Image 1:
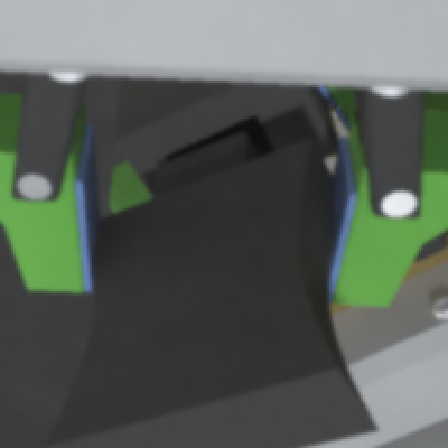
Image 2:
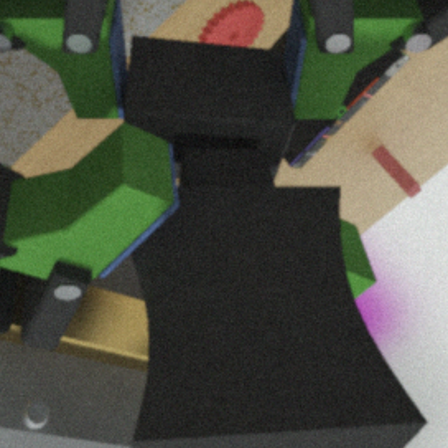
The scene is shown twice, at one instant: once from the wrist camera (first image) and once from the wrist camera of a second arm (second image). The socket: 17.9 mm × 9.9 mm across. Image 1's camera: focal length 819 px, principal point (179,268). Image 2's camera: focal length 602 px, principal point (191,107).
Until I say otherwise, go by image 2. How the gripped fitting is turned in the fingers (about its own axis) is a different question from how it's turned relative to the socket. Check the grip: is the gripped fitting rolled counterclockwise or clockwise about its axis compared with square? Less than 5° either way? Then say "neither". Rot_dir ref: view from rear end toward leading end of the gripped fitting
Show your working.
Across its leading end, its midline runs from (182,163) to (259,163)
Square in the fingers, that would run from (189,149) to (250,176)
So it's rolled about 30° counterclockwise
Final answer: Counterclockwise

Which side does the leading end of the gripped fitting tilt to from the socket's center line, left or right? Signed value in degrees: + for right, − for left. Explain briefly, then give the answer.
Leading end at (221,163)
50 mm back along its center line: (267,411)
If it were straight, that would be at (234,420)
The difference has a component of 33.5 px right
At about 6.65 px/mm, that's 33.5 / 6.65 = 5.0 mm
Its rear end leans asin(5.0 / 50) = 6° that way, so its leading end points left
Final answer: -6

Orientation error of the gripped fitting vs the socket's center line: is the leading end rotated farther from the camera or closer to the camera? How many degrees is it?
3° farther

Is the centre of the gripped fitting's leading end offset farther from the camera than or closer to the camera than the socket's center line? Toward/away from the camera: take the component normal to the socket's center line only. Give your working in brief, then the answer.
Image 2: leading end at (221,163), socket at (213,150)
Image 1: leading end at (212,166), socket at (221,156)
Let g be the gap along the axis, d the offset away from image 2's camera, and s the offset to the right in image 2
s ≈ 1.5 mm
In image 2 it looks 2.7 mm out along the axis: 0.76 g + 0.65 d - 0.01 s = 2.7
In image 1 it looks 1.5 mm out along the axis: 0.54 g - 0.71 d + 0.46 s = 1.5
Solving: g = 2.8 mm, d = 1.0 mm
Final answer: Farther
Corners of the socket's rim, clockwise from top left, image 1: (164,156), (256,114), (279,157), (189,196)
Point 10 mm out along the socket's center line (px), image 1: (224,189)
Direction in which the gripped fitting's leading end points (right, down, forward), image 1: [0.04, -0.72, 0.69]
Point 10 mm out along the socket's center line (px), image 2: (214,189)
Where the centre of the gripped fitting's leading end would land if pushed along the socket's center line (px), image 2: (220,153)
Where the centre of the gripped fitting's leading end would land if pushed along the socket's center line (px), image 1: (211,157)

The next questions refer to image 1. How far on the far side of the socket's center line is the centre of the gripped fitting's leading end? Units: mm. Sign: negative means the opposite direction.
0.0
